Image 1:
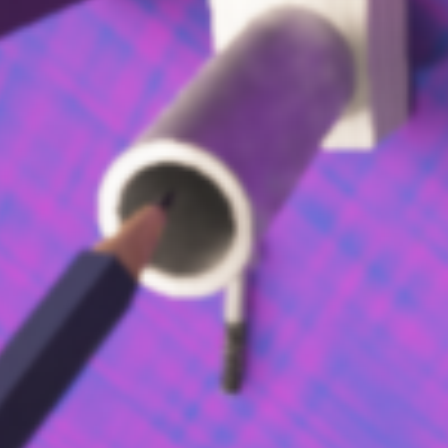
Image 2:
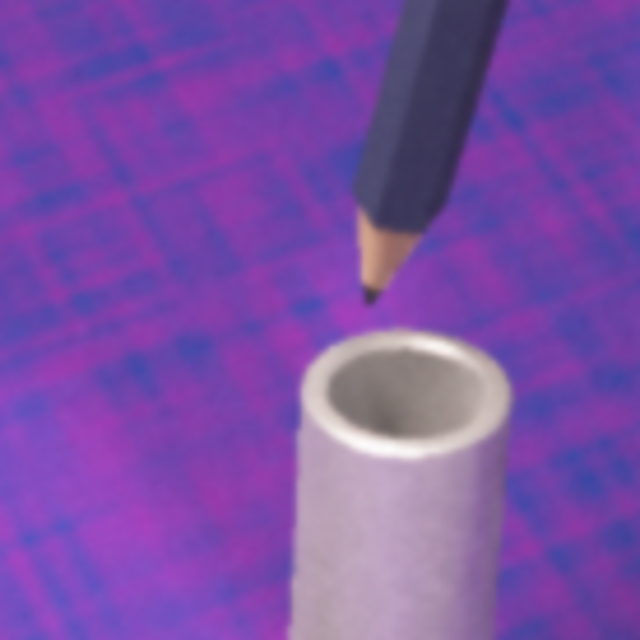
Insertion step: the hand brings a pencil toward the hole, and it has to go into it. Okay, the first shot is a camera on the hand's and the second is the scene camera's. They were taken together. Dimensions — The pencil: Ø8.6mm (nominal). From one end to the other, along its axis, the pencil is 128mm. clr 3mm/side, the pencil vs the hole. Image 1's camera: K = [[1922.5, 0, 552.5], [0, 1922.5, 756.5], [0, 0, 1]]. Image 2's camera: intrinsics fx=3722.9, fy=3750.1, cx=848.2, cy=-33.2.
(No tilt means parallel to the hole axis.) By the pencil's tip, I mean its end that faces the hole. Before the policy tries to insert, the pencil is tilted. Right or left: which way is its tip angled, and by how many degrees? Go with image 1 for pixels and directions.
Right, 13.9 degrees
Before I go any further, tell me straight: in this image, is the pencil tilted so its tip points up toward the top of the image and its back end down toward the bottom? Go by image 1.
Yes
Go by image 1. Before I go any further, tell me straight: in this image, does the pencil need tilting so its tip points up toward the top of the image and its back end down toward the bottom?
No
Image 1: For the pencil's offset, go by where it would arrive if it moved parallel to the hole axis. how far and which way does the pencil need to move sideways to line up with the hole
1.7 mm left
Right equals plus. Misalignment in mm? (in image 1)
1.7 mm
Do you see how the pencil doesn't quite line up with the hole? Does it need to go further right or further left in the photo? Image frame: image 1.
It needs to go further left.
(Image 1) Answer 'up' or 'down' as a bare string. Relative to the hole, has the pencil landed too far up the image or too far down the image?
up
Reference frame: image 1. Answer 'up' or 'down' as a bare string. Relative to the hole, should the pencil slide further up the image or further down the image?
down
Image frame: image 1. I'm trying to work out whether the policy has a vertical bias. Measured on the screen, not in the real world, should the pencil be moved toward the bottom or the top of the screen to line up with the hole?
Bottom
